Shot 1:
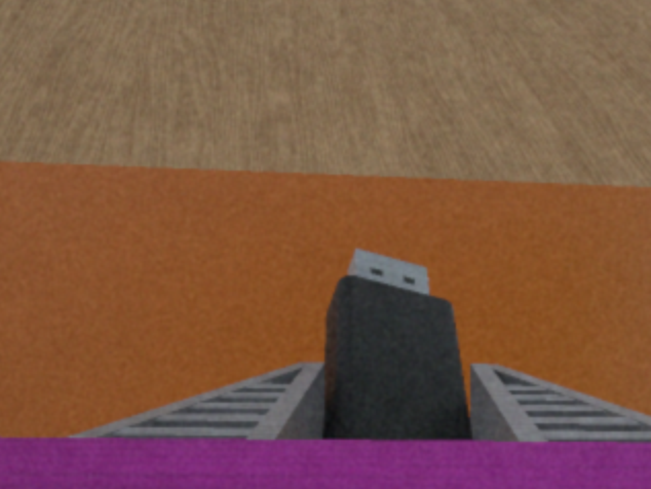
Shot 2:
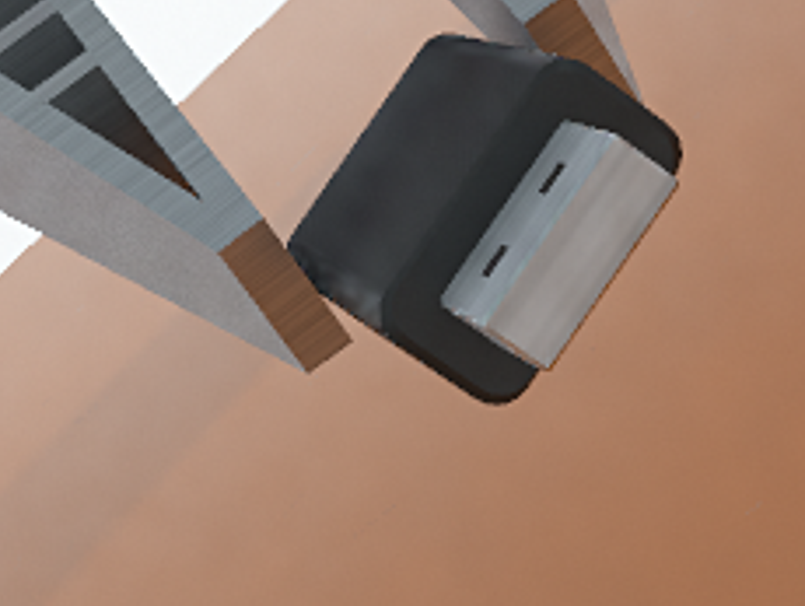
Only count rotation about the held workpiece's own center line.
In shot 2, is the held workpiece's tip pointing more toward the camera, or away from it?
Toward

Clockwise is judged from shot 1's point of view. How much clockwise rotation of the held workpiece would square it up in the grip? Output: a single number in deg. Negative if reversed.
-18

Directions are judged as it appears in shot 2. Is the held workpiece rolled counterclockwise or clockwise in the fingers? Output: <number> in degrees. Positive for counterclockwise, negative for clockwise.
18

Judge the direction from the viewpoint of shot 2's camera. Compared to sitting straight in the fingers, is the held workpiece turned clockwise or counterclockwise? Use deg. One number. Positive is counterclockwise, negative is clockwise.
18

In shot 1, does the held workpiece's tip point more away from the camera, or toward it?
Away

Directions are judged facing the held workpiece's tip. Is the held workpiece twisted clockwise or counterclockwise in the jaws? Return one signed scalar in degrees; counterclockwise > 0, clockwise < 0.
18
